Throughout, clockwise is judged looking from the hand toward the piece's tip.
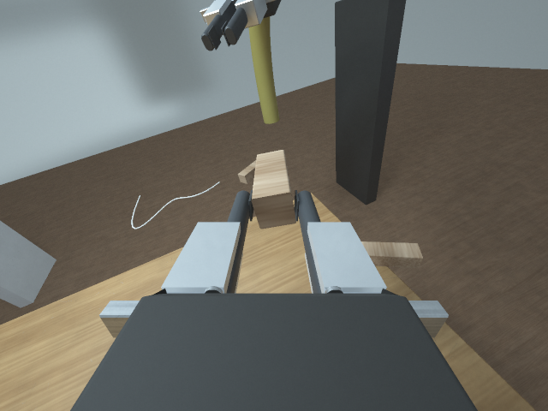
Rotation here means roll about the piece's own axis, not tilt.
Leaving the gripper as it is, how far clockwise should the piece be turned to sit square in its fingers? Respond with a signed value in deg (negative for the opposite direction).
11
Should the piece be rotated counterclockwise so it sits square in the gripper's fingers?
No
